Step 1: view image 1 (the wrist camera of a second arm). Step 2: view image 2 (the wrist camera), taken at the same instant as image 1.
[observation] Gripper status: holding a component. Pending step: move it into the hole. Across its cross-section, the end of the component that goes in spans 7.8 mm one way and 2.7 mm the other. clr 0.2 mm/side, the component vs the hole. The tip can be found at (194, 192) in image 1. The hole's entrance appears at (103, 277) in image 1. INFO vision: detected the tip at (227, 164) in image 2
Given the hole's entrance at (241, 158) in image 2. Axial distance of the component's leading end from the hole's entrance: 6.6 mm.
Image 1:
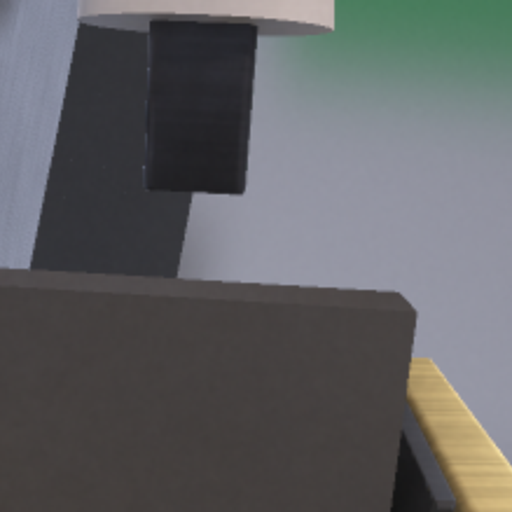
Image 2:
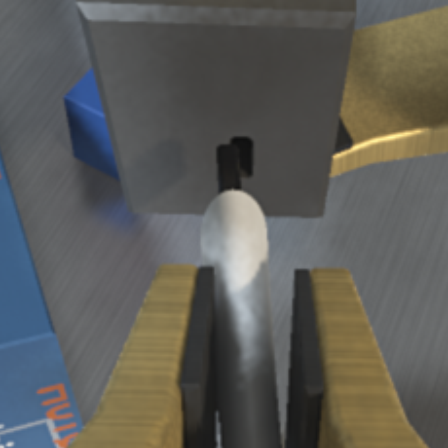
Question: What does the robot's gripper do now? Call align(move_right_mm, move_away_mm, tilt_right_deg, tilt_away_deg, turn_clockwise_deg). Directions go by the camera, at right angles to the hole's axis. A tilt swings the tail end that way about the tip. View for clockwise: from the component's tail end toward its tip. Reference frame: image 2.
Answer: align(1.8, 6.5, -6, 0, 0)
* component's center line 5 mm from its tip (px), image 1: (198, 119)
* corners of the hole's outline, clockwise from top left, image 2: (229, 136), (252, 137), (252, 178), (230, 178)
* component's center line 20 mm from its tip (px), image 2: (239, 307)
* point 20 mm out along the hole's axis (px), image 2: (237, 287)
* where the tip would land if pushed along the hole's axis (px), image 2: (229, 122)
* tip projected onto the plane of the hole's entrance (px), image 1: (188, 282)
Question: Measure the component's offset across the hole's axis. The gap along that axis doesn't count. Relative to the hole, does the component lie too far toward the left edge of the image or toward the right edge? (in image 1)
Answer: It lies too far toward the right edge.
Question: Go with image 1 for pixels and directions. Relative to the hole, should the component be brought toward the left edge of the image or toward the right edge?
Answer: It should be brought toward the left edge.
